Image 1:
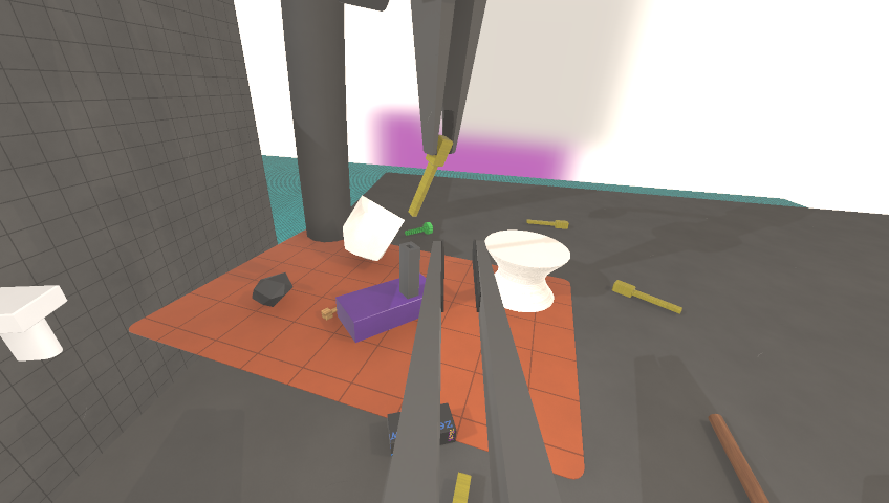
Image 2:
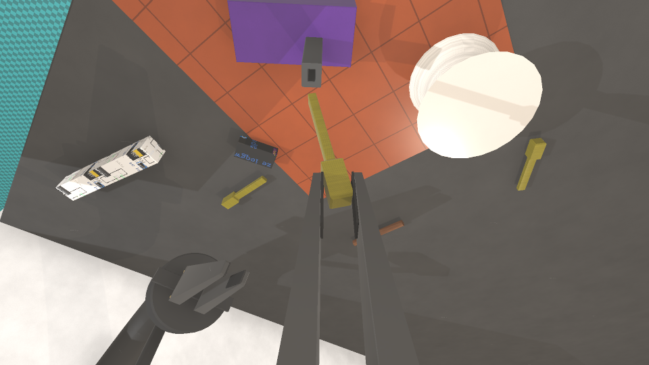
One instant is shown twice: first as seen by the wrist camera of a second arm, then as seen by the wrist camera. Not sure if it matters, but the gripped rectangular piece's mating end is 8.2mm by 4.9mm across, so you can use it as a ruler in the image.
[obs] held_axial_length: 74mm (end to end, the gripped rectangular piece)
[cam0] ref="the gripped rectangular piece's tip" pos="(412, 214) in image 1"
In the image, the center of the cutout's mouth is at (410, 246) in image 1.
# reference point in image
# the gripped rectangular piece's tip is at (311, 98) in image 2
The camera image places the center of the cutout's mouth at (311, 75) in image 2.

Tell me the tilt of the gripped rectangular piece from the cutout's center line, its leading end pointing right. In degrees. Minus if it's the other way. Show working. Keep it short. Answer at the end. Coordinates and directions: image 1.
Leading end at (412, 214)
50 mm back along its center line: (433, 164)
If it were straight, that would be at (413, 158)
The difference has a component of 19.8 px right
At about 1.19 px/mm, that's 19.8 / 1.19 = 16.6 mm
Its tail end leans asin(16.6 / 50) = 19° that way, so its leading end points left
Answer: -19

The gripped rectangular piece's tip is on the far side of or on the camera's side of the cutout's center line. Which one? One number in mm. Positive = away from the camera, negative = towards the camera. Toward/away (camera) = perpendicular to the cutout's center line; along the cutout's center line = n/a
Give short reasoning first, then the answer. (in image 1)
Image 1: leading end at (412, 214), cutout at (410, 246)
Image 2: leading end at (311, 98), cutout at (311, 75)
Let g be the gap along the axis, d the offset away from image 1's camera, and s the offset to the right in image 1
s ≈ 1.4 mm
In image 1 it looks 29.1 mm out along the axis: 0.9 g + 0.44 d = 29.1
In image 2 it looks 12.9 mm out along the axis: 0.39 g - 0.81 d + 0.43 s = 12.9
Solving: g = 32.2 mm, d = 0.3 mm
Answer: 0.3

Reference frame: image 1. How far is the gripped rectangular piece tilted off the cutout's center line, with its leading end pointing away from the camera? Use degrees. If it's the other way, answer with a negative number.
6
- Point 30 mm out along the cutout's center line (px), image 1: (410, 216)
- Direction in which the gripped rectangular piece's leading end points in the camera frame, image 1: [-0.40, 0.78, 0.47]
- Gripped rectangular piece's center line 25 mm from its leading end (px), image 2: (320, 128)
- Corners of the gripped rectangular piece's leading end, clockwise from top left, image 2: (307, 93), (315, 92), (315, 102), (308, 103)
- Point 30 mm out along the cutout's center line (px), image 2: (309, 95)
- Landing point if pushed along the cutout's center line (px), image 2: (313, 76)
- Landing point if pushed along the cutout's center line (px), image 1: (411, 246)

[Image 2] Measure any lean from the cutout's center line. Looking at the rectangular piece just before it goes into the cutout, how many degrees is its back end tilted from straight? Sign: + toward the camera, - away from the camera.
-14°

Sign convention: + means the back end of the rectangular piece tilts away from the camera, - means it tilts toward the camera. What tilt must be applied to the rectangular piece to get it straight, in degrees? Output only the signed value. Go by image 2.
-14
